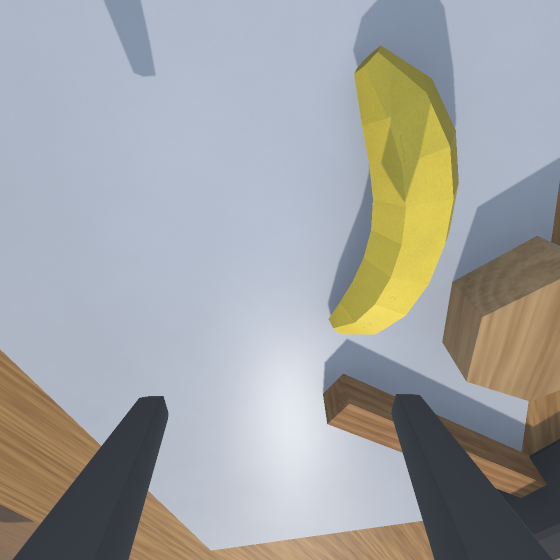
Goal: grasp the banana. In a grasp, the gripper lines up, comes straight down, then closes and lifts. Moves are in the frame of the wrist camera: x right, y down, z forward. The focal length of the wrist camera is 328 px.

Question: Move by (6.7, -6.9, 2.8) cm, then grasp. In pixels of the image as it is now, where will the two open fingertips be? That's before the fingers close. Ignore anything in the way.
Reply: (346, 216) and (527, 215)

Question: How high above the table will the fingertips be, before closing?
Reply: 1.0 cm

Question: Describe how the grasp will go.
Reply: It's held firmly, and lifts cleanly.
